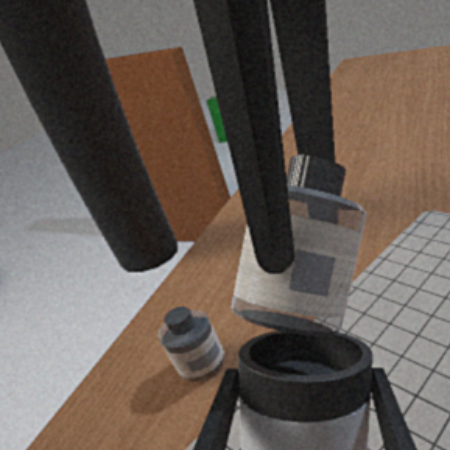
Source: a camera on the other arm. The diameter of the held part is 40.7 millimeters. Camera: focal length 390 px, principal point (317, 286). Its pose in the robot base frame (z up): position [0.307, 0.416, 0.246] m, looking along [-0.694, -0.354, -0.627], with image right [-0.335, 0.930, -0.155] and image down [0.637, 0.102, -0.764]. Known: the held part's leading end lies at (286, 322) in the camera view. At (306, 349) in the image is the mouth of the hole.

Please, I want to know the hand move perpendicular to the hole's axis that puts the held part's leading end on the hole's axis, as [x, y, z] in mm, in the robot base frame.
[-3.9, 6.2, -2.1]
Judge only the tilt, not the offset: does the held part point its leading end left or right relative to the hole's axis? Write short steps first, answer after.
Leading end at (286, 322)
50 mm back along its center line: (314, 186)
If it were straight, that would be at (286, 180)
The difference has a component of 27.9 px right
At about 2.89 px/mm, that's 27.9 / 2.89 = 9.7 mm
Its tail end leans asin(9.7 / 50) = 11° that way, so its leading end points left
So: left
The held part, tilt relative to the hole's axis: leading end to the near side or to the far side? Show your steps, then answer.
If it were straight, the held part would be seen about 72° from end-on
It's seen about 80° from end-on
Its tail end leans 80 - 72 = 8° to the far side, so its leading end points to the near side
So: near side
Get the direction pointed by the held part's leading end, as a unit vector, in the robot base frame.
[0.64, -0.12, -0.76]
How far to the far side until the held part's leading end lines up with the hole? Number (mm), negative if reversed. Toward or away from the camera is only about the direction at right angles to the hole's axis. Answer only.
1.4
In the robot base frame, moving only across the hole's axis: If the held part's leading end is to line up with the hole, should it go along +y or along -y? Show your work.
Move right ≈ 7.5 mm, along [-0.37, 0.91, -0.19]
Move to the far side ≈ 1.4 mm, along [-0.80, -0.41, -0.43]
y: 7.5 × 0.91 + 1.4 × -0.41 = 6.3 mm
So: +y
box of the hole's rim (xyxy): [249, 330, 362, 375]
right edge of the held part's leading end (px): (334, 331)
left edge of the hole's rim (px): (249, 350)
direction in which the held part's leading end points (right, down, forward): [-0.21, 0.98, 0.07]
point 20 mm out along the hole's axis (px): (306, 298)
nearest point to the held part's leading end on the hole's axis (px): (306, 320)
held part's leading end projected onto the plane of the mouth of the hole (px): (285, 351)
